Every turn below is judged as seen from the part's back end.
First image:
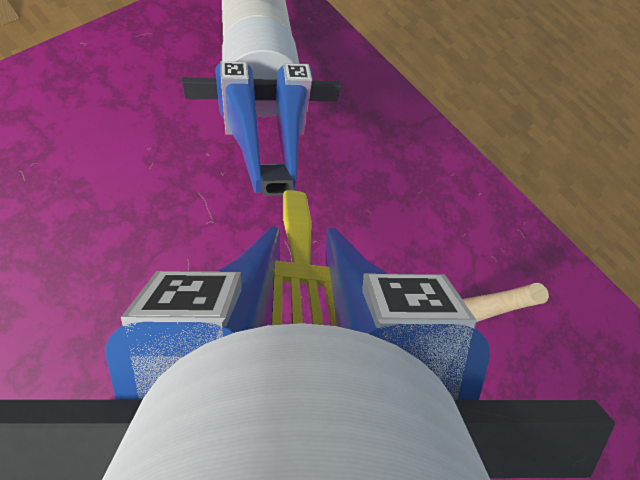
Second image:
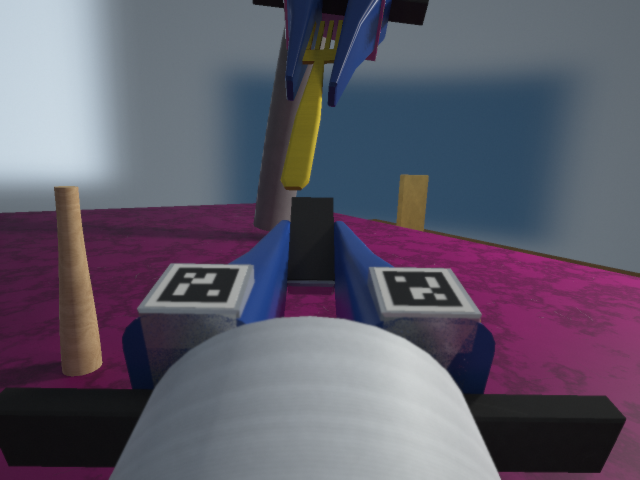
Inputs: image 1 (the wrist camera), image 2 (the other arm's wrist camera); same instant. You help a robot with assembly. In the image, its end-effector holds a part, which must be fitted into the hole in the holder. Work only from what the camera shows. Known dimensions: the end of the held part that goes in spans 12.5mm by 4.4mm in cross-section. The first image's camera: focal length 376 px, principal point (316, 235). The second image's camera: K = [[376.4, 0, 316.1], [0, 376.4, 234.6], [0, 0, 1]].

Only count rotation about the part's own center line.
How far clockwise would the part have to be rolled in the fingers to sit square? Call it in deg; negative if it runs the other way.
-8
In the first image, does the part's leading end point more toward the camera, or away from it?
Away
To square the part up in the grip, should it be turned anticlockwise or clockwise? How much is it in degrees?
Anticlockwise, 8°
